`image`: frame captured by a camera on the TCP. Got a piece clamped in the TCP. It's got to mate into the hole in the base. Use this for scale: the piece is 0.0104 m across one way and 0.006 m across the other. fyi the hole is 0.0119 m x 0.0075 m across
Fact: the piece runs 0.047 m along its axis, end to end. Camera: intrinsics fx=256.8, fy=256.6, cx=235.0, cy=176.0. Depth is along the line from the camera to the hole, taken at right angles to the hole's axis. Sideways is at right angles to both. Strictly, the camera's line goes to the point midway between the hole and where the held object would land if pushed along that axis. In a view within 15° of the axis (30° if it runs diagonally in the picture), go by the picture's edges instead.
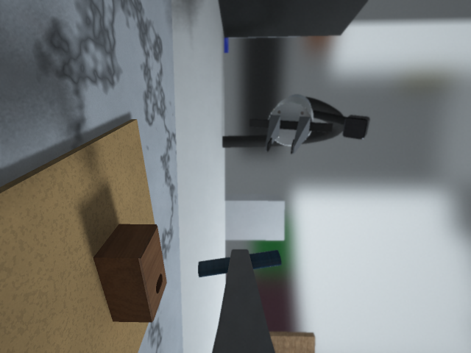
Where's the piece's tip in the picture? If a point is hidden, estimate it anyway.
(199, 269)

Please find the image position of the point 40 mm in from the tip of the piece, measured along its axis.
(267, 259)

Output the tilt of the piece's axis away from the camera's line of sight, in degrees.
81.3°

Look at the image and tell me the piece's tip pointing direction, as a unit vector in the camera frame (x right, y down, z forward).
[-0.99, 0.14, -0.03]

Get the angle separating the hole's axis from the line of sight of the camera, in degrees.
73.0°

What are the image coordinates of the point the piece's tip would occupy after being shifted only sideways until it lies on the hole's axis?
(199, 283)

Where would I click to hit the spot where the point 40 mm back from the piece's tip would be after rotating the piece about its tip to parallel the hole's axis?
(268, 270)

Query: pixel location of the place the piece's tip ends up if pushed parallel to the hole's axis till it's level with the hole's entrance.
(158, 268)

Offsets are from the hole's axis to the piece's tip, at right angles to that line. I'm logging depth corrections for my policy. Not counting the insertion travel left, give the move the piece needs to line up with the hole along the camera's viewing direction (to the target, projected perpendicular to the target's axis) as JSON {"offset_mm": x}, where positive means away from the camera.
{"offset_mm": 5.3}

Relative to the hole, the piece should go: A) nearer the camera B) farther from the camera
B

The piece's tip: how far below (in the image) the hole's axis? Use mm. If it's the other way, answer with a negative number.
-7.7

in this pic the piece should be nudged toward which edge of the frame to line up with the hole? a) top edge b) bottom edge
b

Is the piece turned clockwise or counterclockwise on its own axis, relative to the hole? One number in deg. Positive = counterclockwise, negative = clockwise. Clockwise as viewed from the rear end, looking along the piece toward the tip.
-6.1
